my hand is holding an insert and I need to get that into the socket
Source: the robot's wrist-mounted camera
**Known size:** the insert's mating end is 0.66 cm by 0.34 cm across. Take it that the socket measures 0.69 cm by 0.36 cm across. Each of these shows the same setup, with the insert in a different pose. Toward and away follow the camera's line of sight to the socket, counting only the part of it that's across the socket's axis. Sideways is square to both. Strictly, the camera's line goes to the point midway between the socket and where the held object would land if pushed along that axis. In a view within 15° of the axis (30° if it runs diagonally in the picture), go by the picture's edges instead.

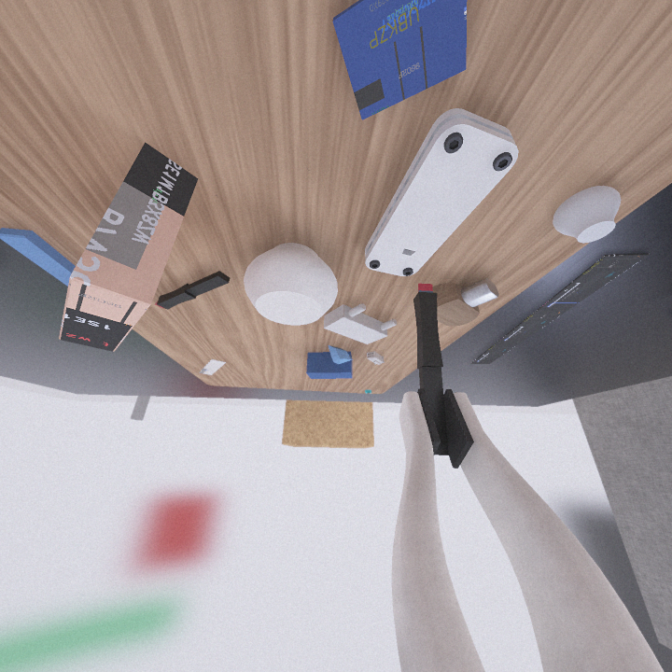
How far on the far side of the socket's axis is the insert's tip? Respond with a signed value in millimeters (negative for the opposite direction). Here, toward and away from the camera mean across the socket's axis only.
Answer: 0

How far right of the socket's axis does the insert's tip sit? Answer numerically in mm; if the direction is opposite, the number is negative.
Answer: 5

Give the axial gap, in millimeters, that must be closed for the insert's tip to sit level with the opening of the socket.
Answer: 22 mm

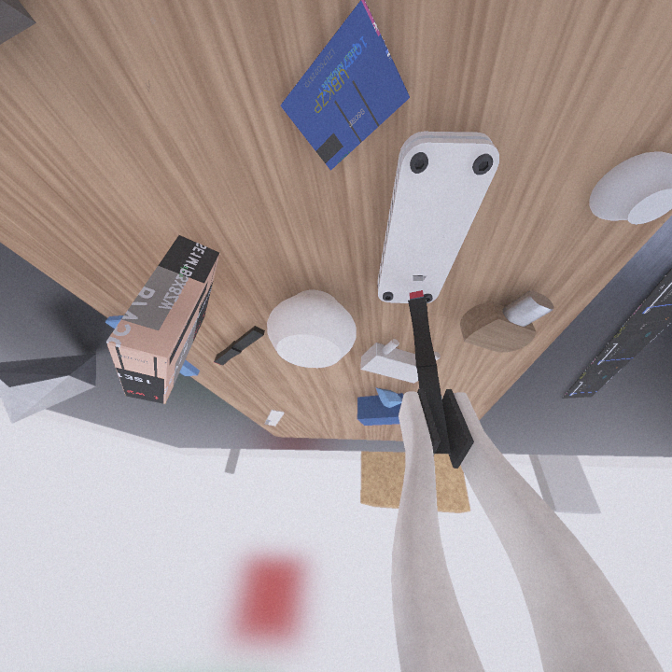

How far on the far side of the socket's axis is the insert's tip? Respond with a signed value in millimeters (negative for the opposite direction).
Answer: 6

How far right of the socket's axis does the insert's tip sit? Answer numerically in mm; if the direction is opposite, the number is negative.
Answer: -2

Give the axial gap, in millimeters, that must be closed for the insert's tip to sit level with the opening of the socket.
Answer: 4 mm

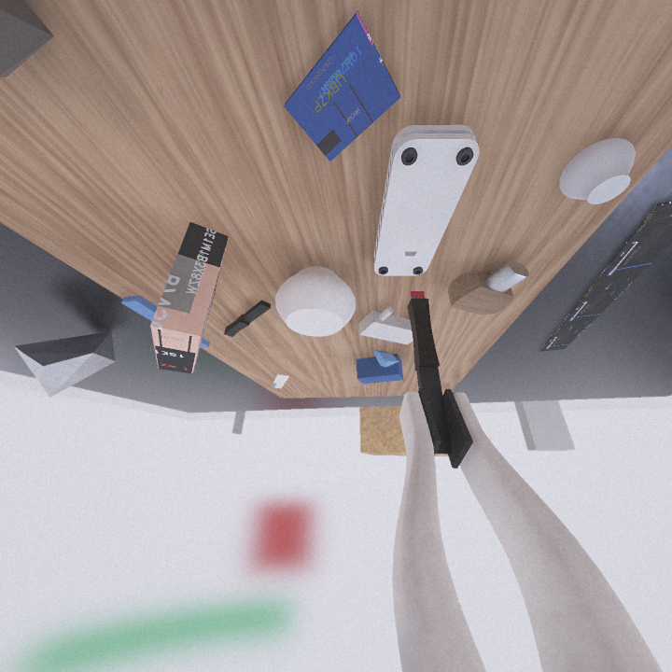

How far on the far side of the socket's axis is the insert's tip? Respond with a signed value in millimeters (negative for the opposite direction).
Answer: 0

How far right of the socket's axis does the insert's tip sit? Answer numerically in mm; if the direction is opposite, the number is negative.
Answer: 0

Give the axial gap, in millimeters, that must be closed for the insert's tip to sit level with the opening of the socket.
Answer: 26 mm

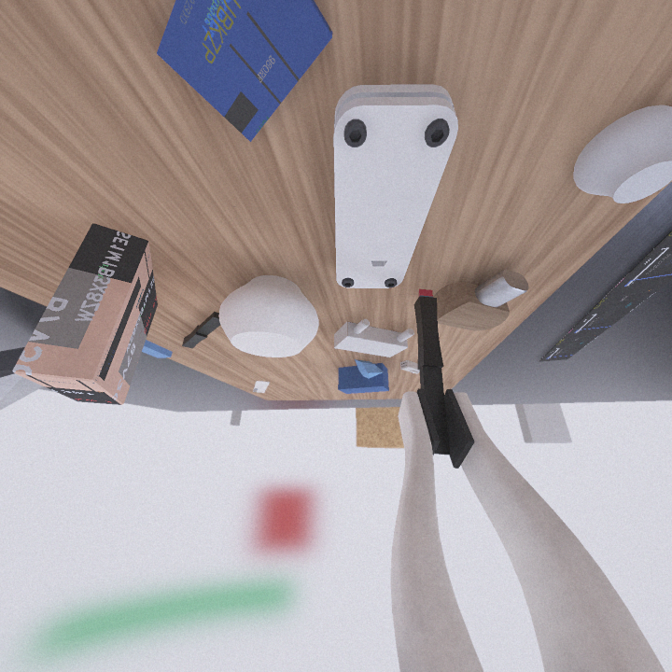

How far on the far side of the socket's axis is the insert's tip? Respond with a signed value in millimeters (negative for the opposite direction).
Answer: 25

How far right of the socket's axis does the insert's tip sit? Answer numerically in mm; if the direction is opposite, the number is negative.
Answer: 19

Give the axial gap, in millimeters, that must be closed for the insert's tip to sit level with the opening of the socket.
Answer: 1 mm

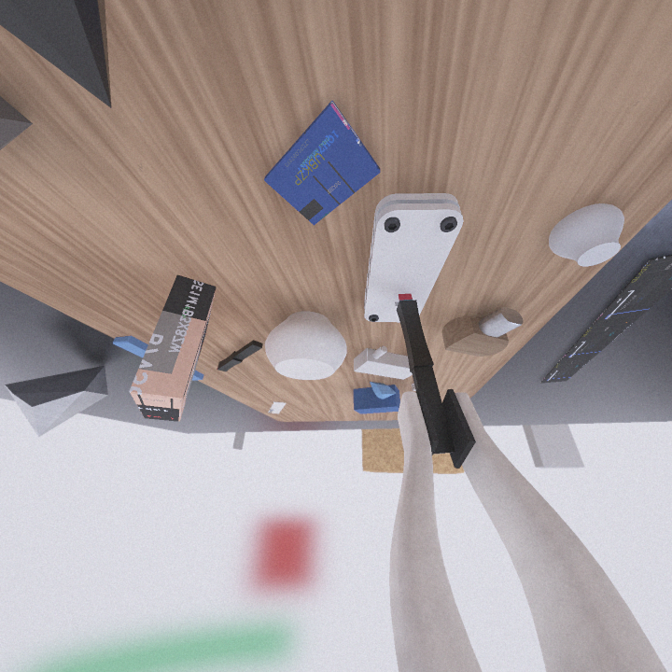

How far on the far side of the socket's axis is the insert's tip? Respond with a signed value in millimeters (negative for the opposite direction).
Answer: -8

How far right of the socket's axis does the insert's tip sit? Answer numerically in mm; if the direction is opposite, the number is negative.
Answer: 2

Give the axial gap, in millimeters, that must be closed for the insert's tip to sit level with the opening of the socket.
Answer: 0 mm

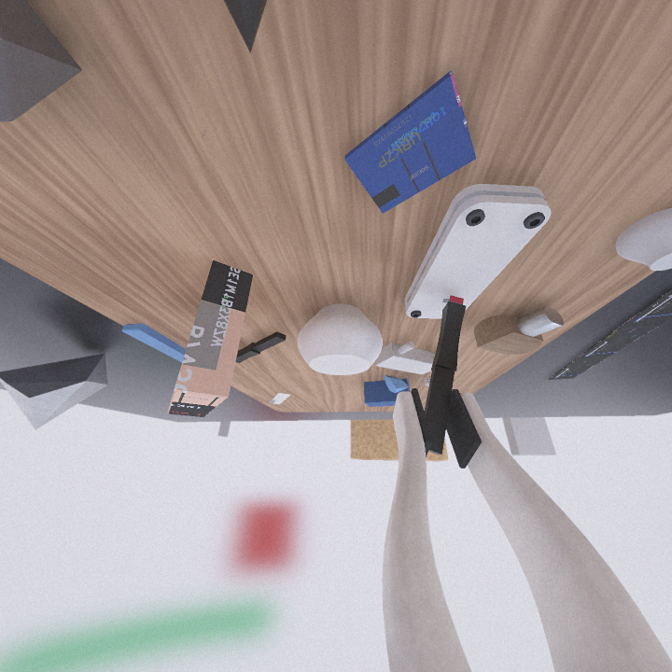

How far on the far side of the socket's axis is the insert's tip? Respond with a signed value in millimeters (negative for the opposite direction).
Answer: -3

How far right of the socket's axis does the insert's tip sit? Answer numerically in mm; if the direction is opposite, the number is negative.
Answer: 3

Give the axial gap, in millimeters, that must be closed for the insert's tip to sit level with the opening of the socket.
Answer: 2 mm

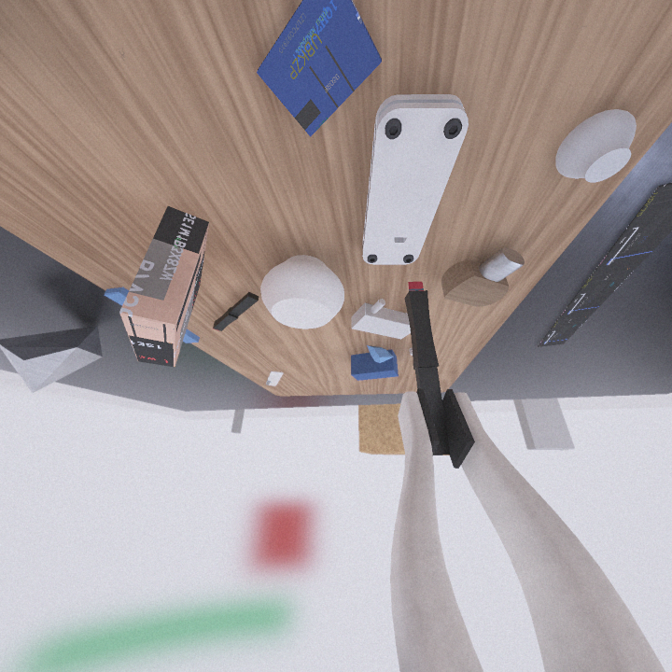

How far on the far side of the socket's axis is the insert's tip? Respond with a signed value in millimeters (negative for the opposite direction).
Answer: -1

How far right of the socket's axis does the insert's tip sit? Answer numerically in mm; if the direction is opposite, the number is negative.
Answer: 4

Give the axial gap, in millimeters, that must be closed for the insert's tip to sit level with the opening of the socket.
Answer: 29 mm

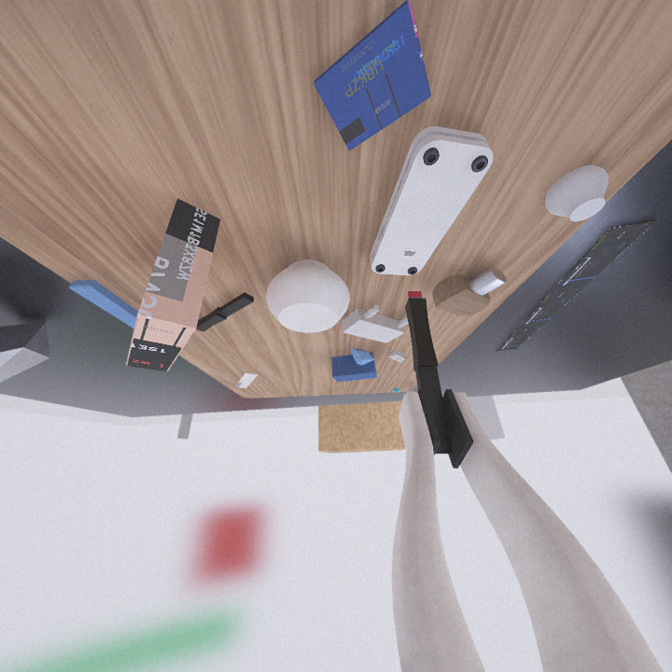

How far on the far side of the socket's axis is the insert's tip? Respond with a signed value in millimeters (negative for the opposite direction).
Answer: -4

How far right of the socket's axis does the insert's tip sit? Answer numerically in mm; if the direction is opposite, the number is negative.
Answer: -2

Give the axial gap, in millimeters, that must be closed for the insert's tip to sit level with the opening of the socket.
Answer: 29 mm
